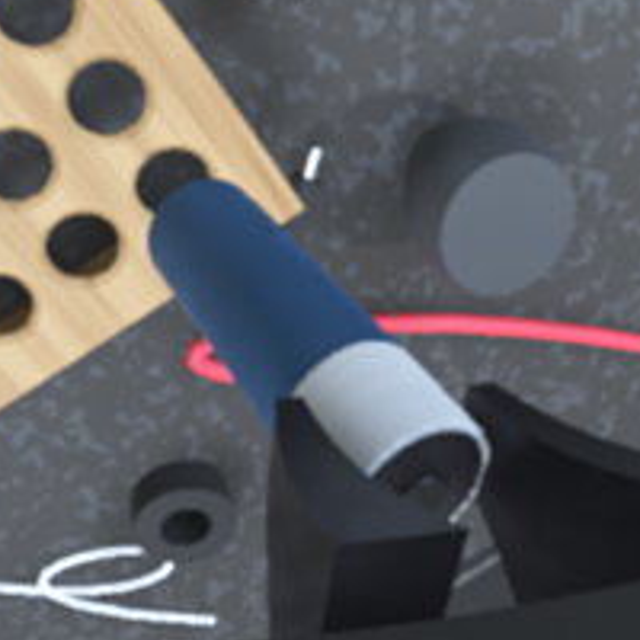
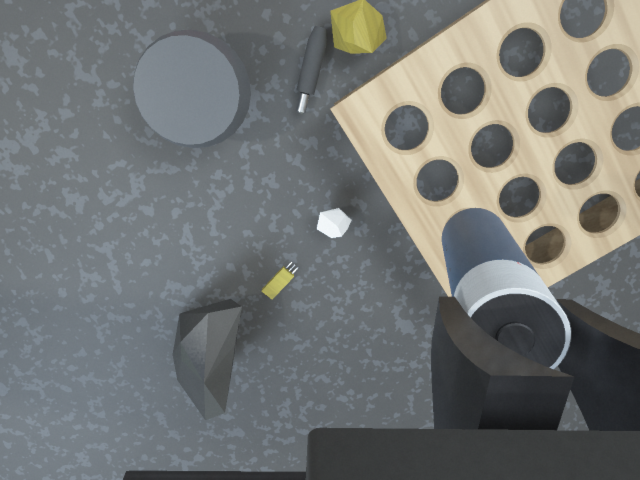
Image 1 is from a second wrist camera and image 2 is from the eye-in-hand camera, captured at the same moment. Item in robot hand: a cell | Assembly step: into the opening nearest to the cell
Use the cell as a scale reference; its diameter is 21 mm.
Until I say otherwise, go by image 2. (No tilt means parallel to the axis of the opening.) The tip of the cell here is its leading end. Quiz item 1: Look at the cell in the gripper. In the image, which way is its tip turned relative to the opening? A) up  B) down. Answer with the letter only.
B
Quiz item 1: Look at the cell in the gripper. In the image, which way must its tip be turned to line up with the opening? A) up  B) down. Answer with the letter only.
A
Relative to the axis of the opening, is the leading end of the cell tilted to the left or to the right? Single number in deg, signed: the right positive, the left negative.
12
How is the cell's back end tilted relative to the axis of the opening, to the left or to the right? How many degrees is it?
Left, 12°
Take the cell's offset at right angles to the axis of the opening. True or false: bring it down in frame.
False
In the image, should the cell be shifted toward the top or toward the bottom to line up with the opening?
Toward the top
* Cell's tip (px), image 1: (202, 232)
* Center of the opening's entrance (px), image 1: (107, 100)
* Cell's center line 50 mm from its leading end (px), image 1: (340, 397)
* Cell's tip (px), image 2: (473, 238)
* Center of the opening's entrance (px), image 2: (438, 181)
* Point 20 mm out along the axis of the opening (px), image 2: (450, 190)
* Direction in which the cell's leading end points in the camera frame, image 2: [0.18, -0.29, 0.94]
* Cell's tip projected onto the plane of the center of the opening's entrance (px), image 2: (417, 185)
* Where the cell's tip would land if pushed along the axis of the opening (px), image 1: (146, 92)
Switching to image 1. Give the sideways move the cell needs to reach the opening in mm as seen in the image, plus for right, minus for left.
-10.5 mm
